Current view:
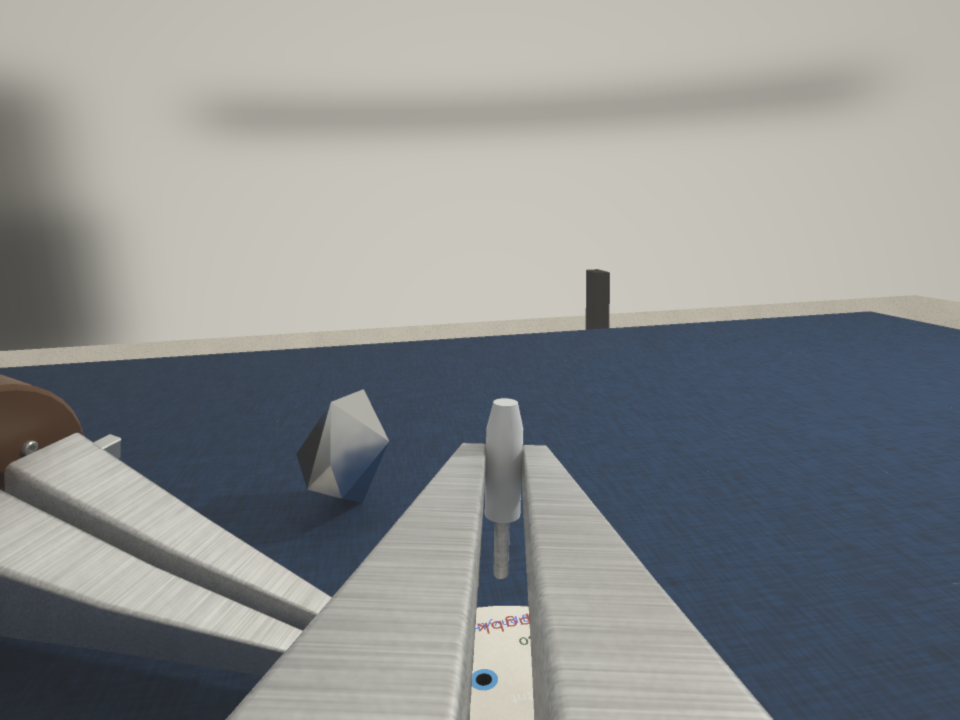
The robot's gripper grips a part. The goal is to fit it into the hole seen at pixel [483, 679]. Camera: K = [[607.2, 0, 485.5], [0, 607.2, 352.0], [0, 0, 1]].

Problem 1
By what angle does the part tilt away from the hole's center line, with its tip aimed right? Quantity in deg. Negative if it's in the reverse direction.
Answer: -3
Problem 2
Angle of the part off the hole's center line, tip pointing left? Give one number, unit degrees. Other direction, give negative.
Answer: 3
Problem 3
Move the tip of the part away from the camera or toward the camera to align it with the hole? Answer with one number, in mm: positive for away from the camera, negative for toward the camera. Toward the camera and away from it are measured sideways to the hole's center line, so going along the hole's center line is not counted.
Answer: -10.1
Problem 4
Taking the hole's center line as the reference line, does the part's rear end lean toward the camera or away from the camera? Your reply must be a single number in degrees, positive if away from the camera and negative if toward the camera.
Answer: 0
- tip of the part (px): (500,575)
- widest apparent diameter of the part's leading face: 11 px
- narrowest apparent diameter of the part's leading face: 6 px
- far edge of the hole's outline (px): (483,673)
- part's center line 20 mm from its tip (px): (502,507)
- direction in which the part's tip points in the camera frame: [-0.02, 0.97, 0.23]
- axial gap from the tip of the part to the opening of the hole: 23.1 mm
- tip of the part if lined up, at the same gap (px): (480,600)
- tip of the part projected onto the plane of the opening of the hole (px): (503,651)
